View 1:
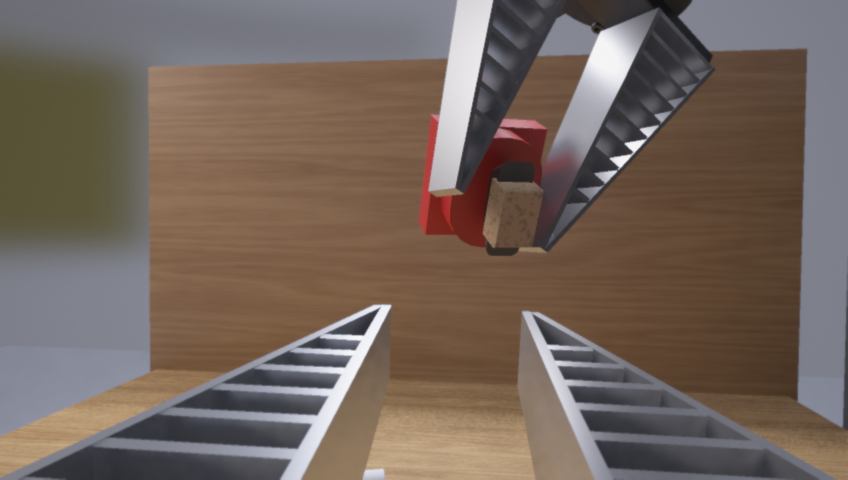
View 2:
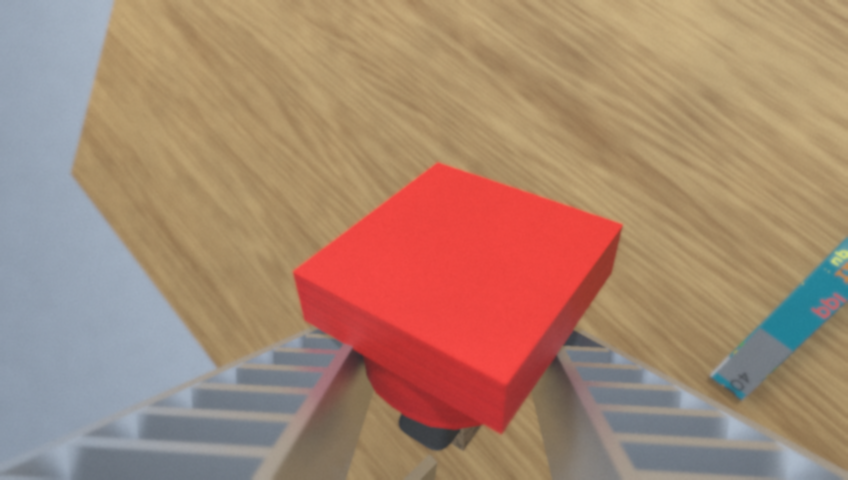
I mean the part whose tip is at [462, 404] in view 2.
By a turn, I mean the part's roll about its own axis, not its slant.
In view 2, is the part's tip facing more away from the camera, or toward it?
away
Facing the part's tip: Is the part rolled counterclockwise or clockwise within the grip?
counterclockwise
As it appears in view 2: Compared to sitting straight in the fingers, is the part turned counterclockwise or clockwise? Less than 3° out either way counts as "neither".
clockwise
